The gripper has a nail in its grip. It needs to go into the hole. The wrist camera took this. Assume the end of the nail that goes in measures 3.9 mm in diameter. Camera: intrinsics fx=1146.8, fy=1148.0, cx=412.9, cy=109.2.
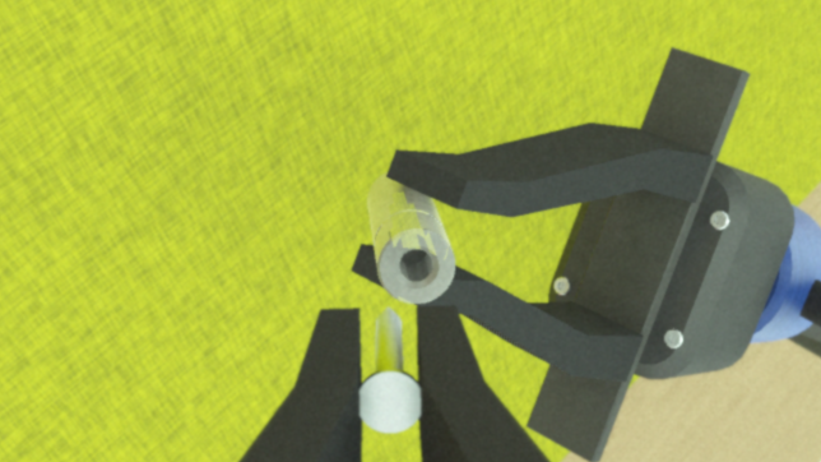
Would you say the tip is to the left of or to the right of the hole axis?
left
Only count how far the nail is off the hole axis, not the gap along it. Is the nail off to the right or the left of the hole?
It's off to the left.
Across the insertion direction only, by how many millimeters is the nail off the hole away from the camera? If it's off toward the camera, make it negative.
+1.9 mm
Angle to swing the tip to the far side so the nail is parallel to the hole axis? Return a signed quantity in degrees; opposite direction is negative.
2.5
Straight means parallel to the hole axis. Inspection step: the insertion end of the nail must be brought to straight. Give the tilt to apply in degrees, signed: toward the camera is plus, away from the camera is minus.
-2.5°
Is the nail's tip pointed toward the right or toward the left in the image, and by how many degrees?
Toward the right, 3.3°
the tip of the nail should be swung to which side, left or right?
left
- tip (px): [388, 308]
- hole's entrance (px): [416, 267]
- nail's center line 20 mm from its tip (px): [389, 365]
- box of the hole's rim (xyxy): [399, 251, 433, 283]
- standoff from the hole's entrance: 11.2 mm
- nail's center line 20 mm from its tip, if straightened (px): [396, 358]
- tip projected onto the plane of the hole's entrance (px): [384, 285]
